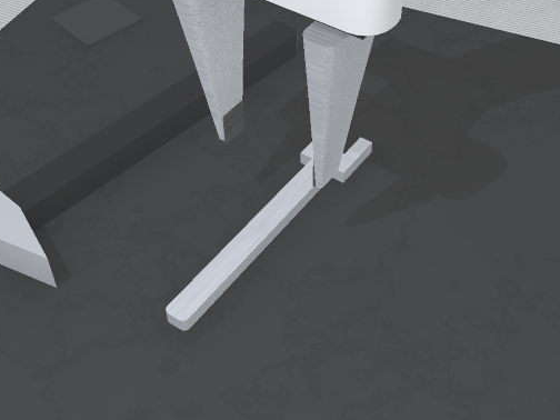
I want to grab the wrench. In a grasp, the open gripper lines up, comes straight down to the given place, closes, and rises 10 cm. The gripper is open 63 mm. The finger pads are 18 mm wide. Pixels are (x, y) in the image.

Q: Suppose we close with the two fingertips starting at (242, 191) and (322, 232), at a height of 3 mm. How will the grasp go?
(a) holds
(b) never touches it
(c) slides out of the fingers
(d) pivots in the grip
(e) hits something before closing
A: a
